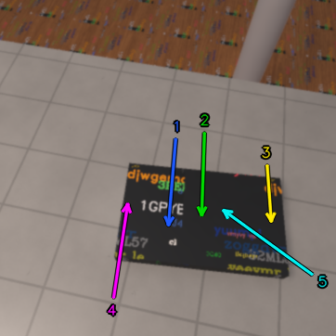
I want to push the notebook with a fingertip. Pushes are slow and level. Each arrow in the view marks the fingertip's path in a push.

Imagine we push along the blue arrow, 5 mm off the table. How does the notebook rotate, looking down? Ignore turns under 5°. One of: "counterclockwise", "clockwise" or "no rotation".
counterclockwise
